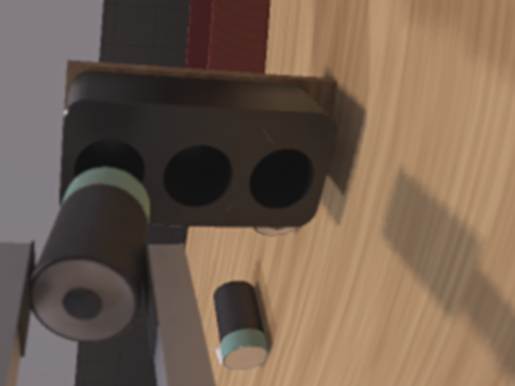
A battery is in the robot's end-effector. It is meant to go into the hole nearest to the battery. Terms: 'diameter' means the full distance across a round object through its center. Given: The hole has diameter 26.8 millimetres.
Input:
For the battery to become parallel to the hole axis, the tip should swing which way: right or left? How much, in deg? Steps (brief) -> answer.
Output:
Tip at (107, 205)
50 mm back along its center line: (82, 302)
If it were straight, that would be at (103, 314)
The difference has a component of 21.1 px left
At about 4.41 px/mm, that's 21.1 / 4.41 = 4.8 mm
Its tail end leans asin(4.8 / 50) = 6° that way, so its tip points right
Final answer: 6° left
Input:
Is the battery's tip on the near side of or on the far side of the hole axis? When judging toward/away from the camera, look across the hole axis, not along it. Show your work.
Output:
Tip at (107, 205), hole at (109, 171)
Gap along the axis ≈ 36.6 mm
Pushed straight in, it lands at (108, 154)
Its miss has a component of 17.3 px to the near side
Scale that way ≈ 2.4 px/mm
Offset = 17.3 / 2.4 = 7.2 mm
Final answer: Near side
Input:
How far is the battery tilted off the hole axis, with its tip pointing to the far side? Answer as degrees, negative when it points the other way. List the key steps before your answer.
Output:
Tip at (107, 205)
50 mm back along its center line: (82, 302)
If it were straight, that would be at (103, 314)
The difference has a component of 10.2 px to the near side
At about 3.15 px/mm, that's 10.2 / 3.15 = 3.2 mm
Its tail end leans asin(3.2 / 50) = 4° that way, so its tip points to the far side
Final answer: 4
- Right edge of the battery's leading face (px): (149, 208)
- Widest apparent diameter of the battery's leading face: 85 px
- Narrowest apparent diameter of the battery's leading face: 73 px
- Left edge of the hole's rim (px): (73, 170)
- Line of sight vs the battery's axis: 28°
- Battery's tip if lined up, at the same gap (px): (108, 225)
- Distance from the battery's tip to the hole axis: 7.2 mm
